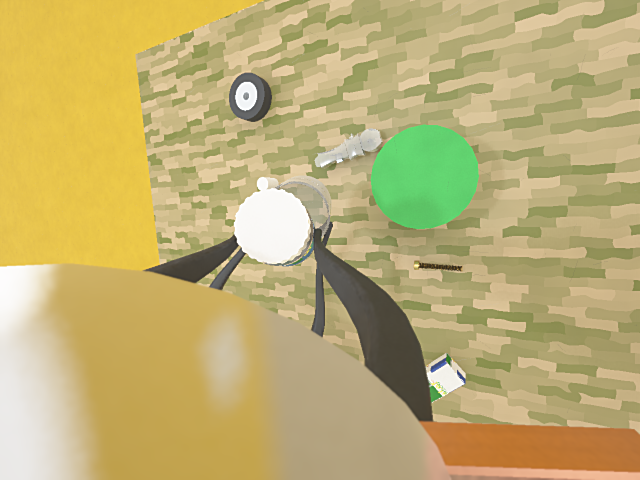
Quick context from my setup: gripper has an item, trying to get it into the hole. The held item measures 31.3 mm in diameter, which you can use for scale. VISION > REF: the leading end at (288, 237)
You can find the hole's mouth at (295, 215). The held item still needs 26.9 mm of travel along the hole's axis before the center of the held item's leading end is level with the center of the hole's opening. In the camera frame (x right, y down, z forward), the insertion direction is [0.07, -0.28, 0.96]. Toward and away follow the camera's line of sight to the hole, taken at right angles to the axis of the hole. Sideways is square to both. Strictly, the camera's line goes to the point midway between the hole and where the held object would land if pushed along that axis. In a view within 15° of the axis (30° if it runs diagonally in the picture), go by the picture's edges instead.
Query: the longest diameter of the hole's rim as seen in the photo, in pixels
64
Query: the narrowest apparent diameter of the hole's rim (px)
62
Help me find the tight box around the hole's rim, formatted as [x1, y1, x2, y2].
[264, 183, 327, 246]
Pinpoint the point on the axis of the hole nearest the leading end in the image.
(289, 226)
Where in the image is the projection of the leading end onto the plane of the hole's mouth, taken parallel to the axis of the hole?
(294, 225)
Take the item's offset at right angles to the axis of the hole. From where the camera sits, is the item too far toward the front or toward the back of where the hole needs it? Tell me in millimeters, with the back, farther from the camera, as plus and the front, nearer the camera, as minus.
+5.9 mm
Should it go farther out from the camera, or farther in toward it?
Farther in toward the camera, 5.9 mm.
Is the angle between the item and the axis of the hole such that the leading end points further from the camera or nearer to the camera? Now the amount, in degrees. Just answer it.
20° further
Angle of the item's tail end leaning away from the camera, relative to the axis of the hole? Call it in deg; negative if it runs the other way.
-20
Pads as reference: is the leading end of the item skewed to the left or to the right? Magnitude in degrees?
2° right
